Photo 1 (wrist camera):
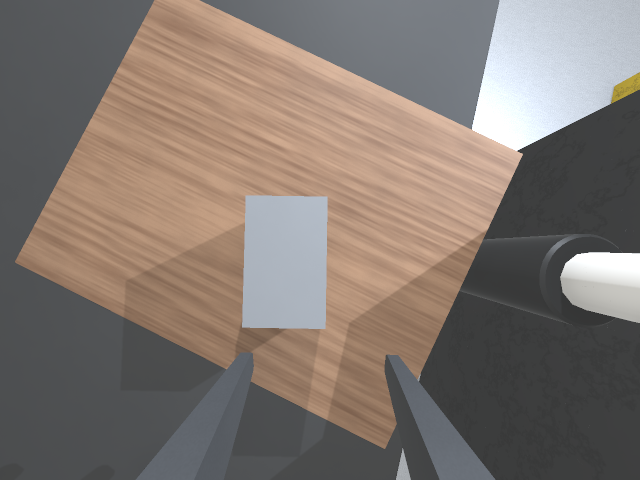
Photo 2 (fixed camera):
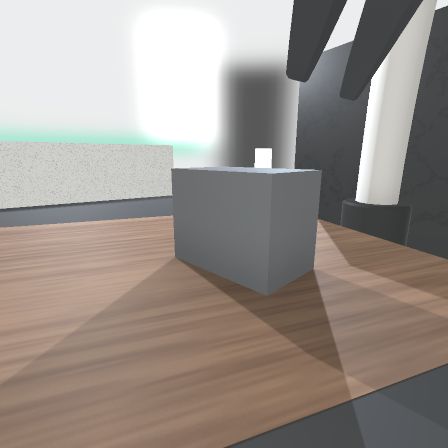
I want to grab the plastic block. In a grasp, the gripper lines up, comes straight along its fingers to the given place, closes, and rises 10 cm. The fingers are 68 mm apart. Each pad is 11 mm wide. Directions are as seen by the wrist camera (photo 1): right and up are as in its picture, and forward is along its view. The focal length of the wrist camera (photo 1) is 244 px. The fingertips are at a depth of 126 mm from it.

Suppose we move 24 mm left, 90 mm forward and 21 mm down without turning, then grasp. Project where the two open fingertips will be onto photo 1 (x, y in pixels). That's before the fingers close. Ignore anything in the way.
(254, 333) and (330, 334)

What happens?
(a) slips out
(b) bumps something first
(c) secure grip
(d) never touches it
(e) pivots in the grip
d

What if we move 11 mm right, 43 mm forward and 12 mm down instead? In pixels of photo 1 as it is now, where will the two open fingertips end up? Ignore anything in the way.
(286, 346) and (384, 347)
